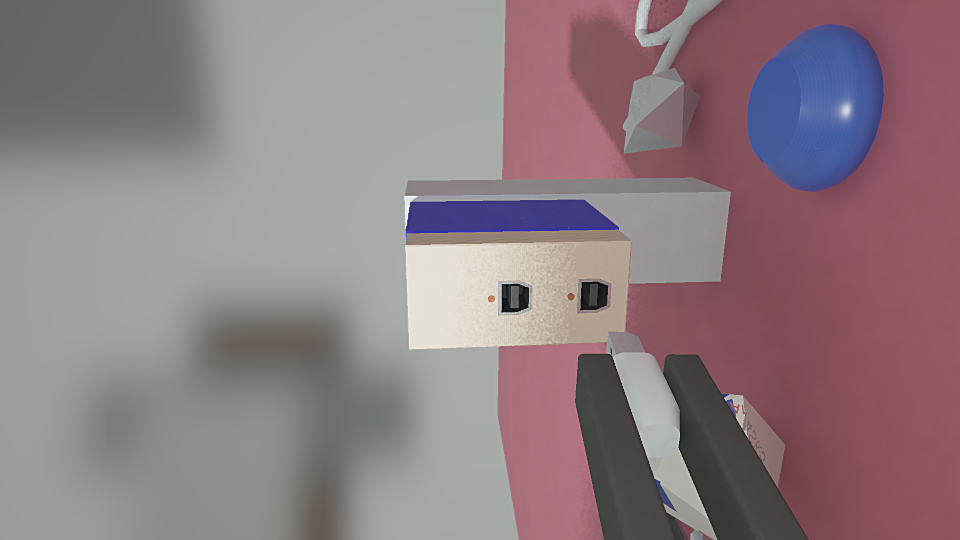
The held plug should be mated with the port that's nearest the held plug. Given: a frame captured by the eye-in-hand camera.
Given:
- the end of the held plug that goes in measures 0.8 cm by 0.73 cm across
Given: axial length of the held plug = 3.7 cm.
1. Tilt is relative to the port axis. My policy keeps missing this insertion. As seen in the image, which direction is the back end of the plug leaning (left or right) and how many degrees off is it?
Left, 5 degrees
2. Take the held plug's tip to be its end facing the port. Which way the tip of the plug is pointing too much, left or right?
It points too much to the right.
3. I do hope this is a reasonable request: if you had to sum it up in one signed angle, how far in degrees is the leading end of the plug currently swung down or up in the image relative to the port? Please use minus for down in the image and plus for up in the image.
+5°
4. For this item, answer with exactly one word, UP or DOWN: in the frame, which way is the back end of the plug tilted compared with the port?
DOWN
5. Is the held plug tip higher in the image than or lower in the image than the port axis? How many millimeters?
3.8 mm lower
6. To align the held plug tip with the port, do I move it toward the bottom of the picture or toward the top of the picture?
Up
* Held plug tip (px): [621, 346]
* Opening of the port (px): [594, 295]
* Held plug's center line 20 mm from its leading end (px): [639, 391]
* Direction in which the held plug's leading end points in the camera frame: [0.00, -0.38, 0.92]
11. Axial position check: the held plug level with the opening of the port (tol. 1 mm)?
No
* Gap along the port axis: 26.0 mm
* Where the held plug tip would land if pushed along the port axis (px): [595, 308]
